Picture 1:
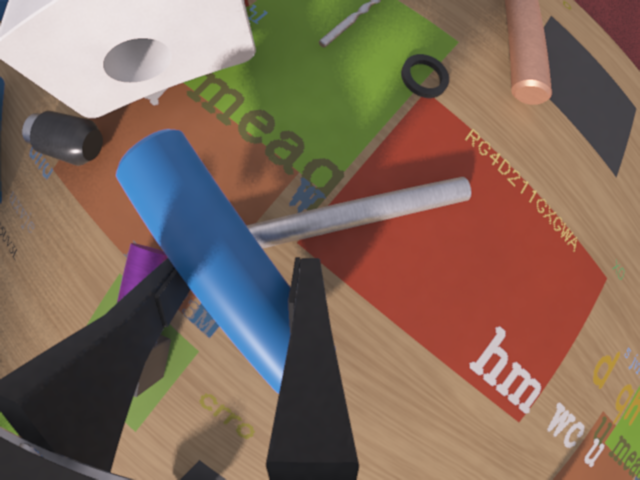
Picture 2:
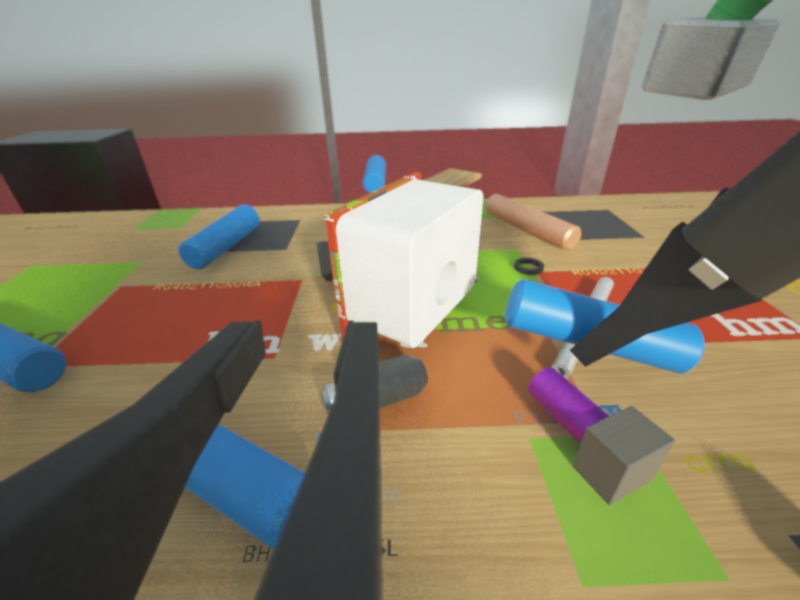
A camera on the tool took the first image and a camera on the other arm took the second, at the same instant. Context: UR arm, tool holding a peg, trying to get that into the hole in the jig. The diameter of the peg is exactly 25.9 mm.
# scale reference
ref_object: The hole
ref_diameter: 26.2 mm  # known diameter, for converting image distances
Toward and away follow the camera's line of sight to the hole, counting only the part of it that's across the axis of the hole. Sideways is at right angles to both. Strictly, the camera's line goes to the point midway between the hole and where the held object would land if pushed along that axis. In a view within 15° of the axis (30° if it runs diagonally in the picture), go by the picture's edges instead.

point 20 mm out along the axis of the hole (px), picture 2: (479, 293)
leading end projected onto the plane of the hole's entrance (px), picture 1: (140, 60)
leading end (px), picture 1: (147, 151)
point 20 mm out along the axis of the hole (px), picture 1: (139, 105)

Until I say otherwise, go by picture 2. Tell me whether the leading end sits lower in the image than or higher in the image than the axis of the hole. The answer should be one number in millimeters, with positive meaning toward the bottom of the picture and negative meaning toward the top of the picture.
-1
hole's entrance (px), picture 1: (137, 61)
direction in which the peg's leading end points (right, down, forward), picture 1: [-0.57, -0.81, -0.15]

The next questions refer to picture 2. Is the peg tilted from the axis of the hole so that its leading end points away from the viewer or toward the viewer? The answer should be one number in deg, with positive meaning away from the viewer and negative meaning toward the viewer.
-23

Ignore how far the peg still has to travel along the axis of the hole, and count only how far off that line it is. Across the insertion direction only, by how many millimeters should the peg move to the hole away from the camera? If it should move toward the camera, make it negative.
-1 mm

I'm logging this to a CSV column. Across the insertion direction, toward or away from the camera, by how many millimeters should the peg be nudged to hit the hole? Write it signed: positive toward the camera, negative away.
1
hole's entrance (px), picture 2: (446, 283)
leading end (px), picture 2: (512, 301)
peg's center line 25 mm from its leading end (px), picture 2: (559, 314)
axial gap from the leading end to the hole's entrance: 38 mm
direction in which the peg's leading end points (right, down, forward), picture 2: [-0.96, -0.27, 0.09]
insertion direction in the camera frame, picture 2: [-0.83, -0.29, 0.47]
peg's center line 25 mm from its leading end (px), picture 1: (187, 213)
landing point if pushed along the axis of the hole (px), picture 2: (447, 282)

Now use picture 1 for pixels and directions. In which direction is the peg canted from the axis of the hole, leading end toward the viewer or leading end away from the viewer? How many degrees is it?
2° toward
